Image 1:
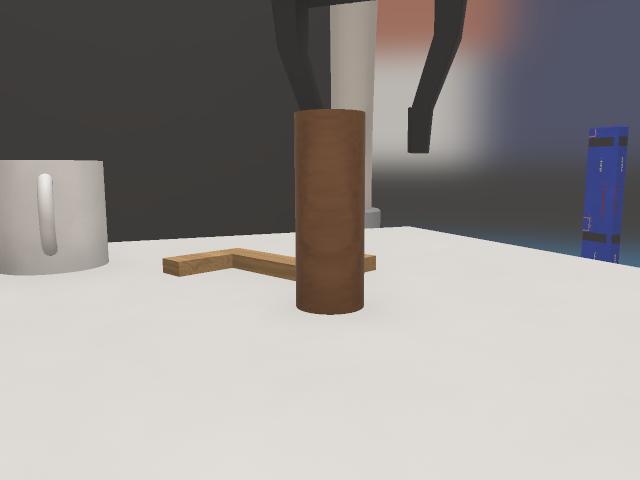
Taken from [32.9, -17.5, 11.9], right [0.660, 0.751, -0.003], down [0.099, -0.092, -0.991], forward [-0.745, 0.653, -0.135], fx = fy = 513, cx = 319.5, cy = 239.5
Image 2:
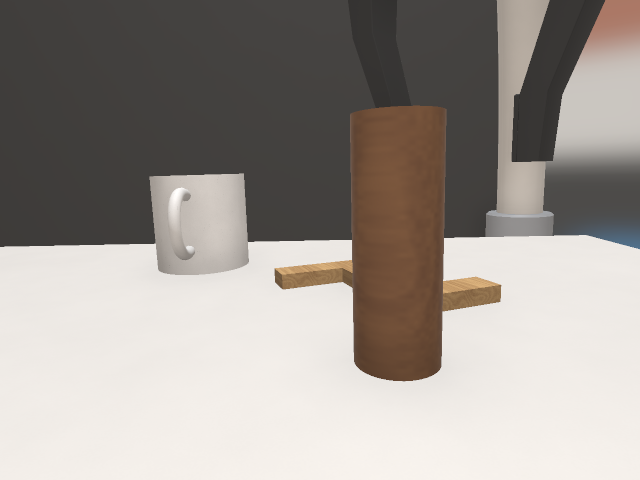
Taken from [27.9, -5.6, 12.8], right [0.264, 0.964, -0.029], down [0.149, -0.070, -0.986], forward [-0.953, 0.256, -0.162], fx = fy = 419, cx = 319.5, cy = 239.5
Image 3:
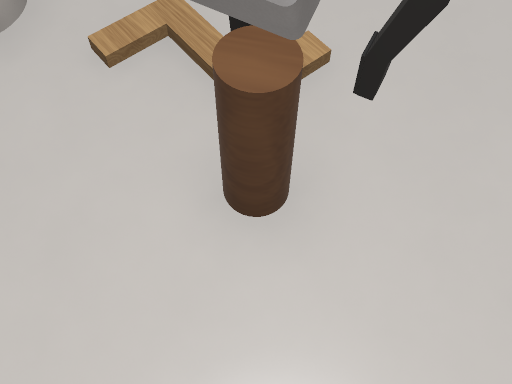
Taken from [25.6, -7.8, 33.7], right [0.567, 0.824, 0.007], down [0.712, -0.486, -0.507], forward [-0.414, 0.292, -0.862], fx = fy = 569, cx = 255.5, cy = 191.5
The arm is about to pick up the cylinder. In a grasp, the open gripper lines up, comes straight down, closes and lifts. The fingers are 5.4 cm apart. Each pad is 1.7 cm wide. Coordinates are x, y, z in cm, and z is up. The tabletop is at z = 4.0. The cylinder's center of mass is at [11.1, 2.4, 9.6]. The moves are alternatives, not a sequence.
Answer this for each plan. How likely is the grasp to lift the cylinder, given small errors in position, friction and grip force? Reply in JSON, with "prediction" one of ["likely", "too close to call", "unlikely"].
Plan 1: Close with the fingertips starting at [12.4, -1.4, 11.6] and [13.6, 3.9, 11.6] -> {"prediction": "unlikely"}
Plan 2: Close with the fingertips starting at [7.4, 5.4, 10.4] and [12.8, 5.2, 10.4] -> {"prediction": "unlikely"}
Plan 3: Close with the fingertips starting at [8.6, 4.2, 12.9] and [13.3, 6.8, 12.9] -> {"prediction": "unlikely"}
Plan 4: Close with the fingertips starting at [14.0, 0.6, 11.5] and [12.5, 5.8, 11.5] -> {"prediction": "unlikely"}
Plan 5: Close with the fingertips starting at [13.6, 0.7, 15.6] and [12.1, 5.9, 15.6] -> {"prediction": "unlikely"}
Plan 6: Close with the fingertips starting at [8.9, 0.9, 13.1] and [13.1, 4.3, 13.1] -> {"prediction": "likely"}
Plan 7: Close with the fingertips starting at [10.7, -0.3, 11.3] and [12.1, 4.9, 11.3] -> {"prediction": "likely"}
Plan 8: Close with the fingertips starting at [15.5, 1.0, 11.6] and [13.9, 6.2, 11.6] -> {"prediction": "unlikely"}
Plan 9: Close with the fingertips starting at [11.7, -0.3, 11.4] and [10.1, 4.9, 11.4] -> {"prediction": "likely"}
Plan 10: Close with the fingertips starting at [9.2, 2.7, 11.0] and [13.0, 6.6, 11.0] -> {"prediction": "unlikely"}
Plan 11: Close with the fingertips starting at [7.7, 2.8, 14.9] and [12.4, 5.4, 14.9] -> {"prediction": "too close to call"}
